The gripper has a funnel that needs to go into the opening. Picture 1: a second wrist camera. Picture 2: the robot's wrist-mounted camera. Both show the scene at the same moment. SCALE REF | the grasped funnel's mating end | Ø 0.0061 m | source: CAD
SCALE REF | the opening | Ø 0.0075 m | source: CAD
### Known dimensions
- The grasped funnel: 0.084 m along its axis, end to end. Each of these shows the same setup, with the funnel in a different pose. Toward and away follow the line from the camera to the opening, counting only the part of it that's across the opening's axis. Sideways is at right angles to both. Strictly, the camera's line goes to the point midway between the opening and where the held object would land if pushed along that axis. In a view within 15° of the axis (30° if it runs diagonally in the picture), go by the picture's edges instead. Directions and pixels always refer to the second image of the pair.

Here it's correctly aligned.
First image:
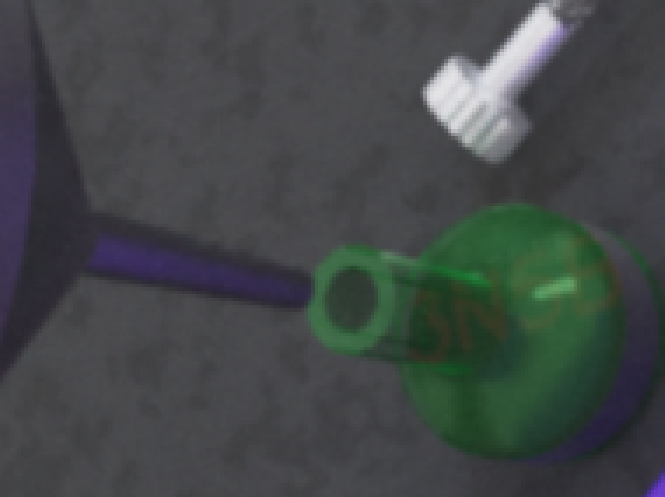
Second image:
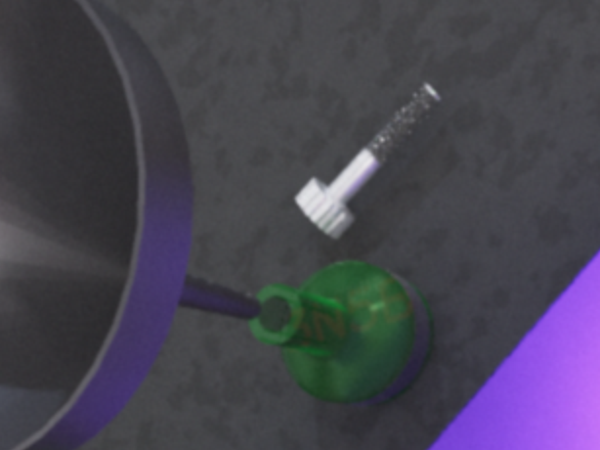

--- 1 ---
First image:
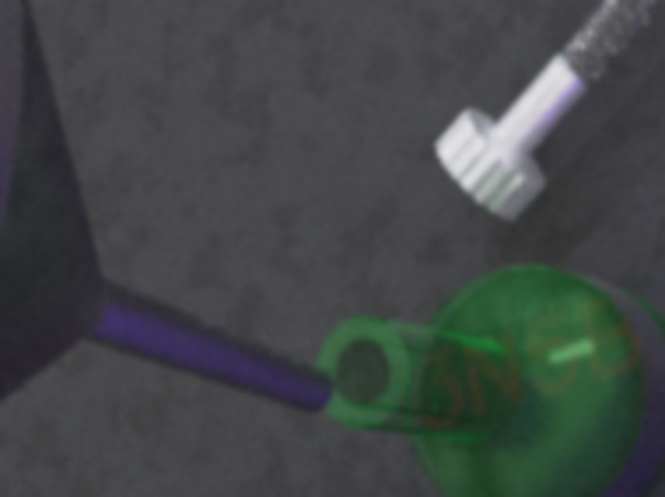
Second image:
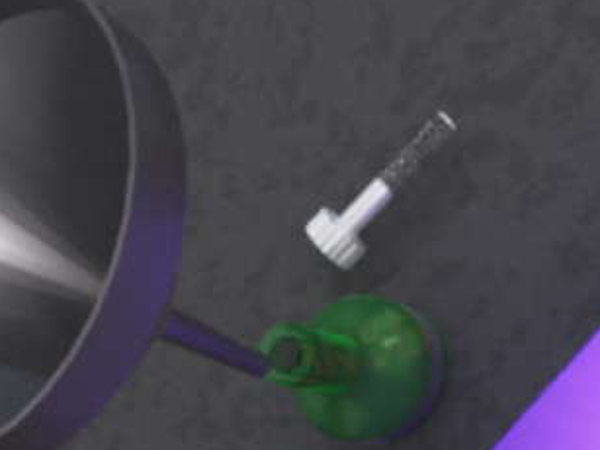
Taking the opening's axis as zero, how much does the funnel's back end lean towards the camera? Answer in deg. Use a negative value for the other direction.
-4.2

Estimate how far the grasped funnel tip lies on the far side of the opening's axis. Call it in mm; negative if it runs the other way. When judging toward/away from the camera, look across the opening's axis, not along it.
2
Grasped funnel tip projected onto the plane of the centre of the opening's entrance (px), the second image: (272,367)

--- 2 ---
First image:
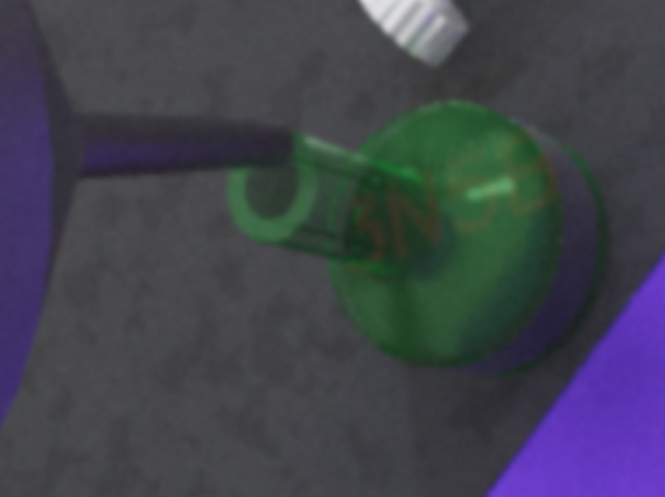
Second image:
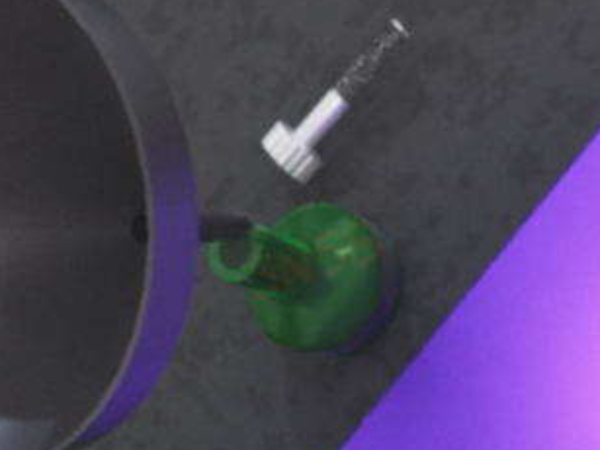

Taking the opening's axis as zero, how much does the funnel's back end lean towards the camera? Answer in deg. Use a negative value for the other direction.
5.6

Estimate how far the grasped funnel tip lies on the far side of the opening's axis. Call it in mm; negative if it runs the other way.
-1
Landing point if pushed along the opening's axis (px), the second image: (245,229)

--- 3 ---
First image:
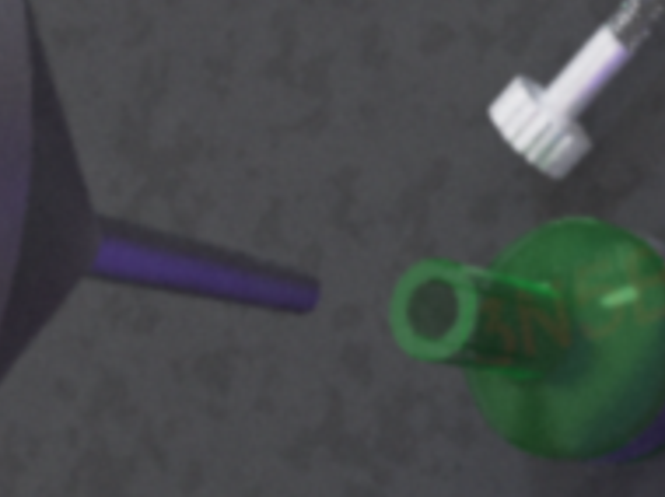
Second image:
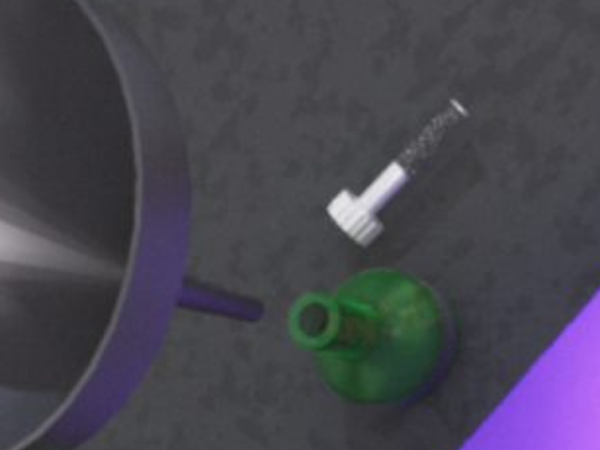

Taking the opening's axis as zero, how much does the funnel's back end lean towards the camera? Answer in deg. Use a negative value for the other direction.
-0.7

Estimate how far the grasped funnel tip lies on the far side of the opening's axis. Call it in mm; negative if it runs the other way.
1
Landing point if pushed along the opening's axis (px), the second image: (308,325)

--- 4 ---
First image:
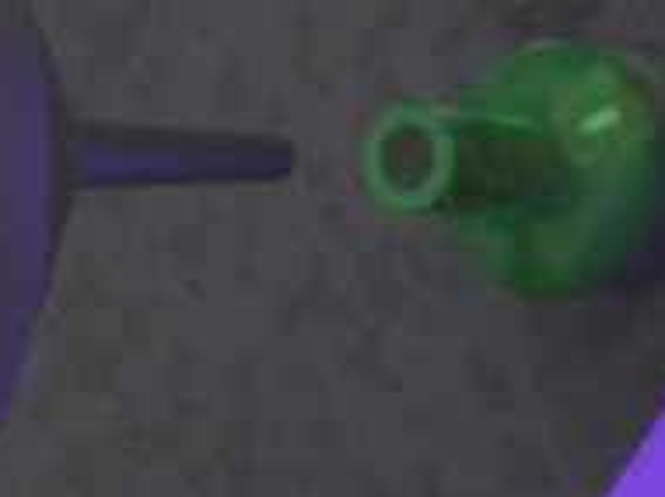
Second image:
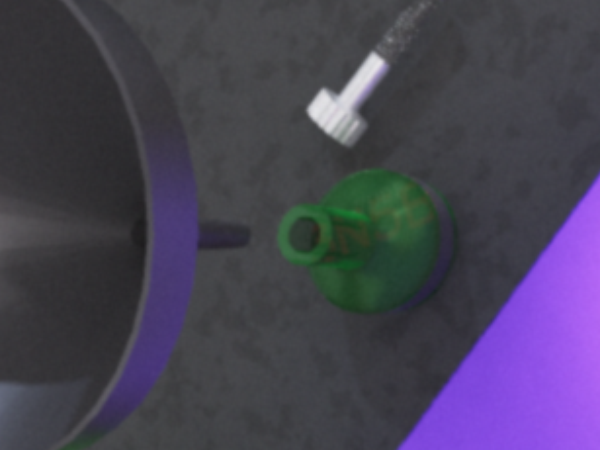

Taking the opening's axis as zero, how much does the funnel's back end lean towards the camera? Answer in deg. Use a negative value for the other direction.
2.0

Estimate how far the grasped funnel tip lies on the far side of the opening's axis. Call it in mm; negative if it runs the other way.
4
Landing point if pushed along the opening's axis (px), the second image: (284,239)

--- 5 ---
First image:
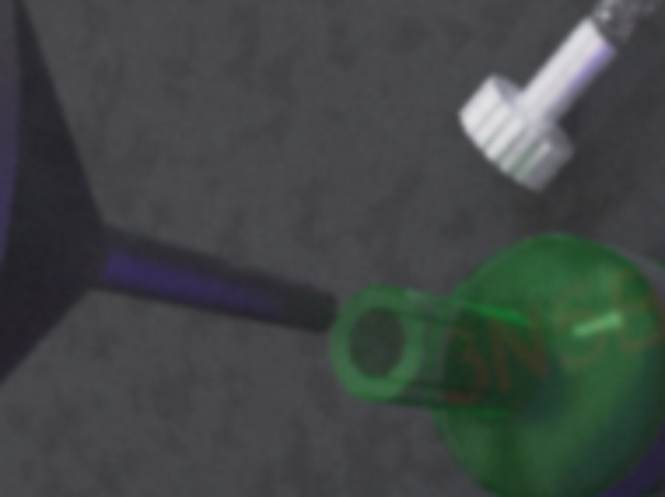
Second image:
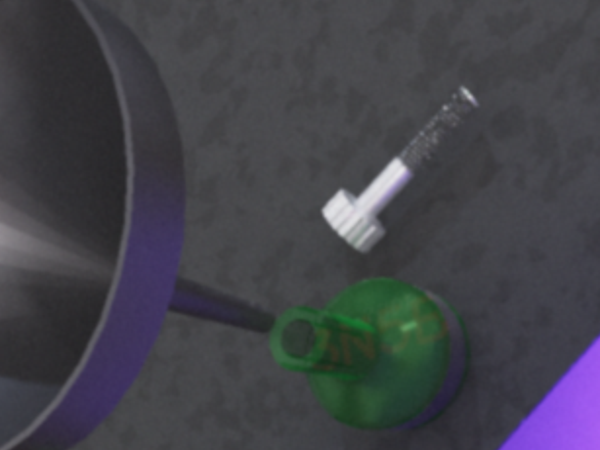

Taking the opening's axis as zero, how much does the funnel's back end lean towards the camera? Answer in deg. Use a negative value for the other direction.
-1.3

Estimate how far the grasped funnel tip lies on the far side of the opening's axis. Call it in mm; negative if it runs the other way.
8
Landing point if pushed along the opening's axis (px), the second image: (264,320)
